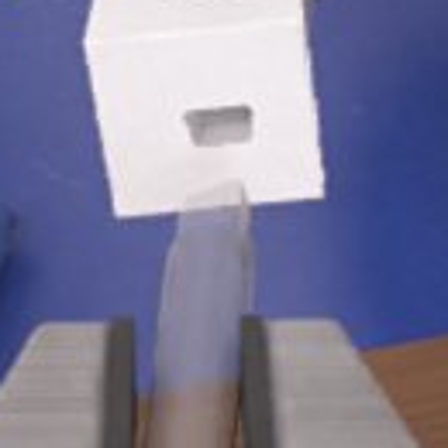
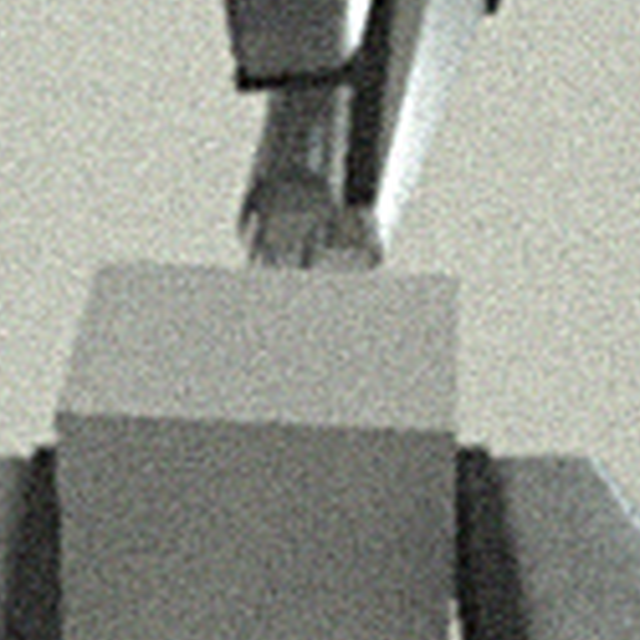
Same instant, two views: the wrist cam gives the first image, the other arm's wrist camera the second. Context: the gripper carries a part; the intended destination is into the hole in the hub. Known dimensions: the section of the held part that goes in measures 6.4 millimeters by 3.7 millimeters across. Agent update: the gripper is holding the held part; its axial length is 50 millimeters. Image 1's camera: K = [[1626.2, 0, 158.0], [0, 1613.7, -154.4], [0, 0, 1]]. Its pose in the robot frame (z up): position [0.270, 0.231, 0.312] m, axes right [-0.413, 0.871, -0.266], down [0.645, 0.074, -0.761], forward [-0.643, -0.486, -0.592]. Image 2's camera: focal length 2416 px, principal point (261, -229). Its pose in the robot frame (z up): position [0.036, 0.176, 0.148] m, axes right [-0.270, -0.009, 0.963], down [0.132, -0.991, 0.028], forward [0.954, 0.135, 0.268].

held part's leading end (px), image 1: (218, 203)
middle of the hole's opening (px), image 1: (220, 127)
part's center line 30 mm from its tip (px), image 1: (193, 407)
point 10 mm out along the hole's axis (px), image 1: (218, 177)
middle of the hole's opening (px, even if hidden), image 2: (263, 406)
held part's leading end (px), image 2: (276, 283)
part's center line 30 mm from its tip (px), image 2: (309, 99)
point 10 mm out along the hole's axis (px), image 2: (276, 318)
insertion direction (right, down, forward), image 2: [-0.08, 0.31, -0.95]
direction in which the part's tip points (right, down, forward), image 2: [-0.09, 0.27, -0.96]
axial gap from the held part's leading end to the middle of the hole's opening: 14.3 mm
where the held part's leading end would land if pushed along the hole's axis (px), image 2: (258, 406)
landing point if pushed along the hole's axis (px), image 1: (220, 130)

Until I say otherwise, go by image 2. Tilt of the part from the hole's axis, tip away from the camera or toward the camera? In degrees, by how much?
toward, 2 degrees

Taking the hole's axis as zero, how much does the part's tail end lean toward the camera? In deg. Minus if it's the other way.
-2

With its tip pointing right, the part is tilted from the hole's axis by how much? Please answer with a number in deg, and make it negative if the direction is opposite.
-1

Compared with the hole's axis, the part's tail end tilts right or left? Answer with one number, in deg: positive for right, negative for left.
1

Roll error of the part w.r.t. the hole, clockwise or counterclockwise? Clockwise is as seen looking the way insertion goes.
counterclockwise
